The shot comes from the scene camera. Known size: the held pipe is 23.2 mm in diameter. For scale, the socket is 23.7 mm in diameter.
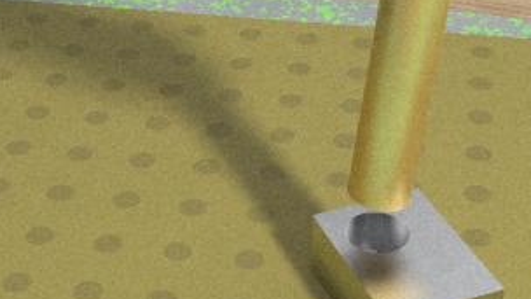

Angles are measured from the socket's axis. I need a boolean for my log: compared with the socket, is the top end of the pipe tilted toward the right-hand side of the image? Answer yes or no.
yes
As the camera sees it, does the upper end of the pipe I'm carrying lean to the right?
Yes
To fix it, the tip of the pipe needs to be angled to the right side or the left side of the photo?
It needs to be angled to the right side.
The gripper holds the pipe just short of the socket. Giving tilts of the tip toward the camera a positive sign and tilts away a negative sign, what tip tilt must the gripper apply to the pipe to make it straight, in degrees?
-5.6°
